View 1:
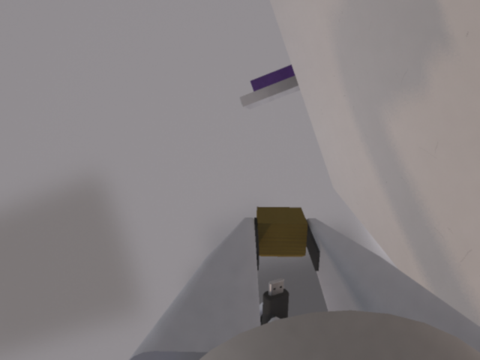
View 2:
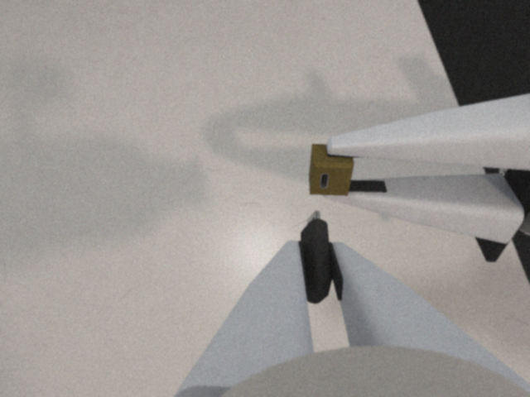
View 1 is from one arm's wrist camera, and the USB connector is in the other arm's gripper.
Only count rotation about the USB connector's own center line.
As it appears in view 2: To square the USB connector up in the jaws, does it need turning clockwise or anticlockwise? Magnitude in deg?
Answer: anticlockwise, 28°
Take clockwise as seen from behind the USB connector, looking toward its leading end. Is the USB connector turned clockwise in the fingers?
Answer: yes
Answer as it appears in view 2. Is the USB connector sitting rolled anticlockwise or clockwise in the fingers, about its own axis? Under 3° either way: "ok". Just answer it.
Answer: clockwise
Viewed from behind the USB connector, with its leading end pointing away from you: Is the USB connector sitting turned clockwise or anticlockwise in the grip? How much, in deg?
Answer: clockwise, 28°
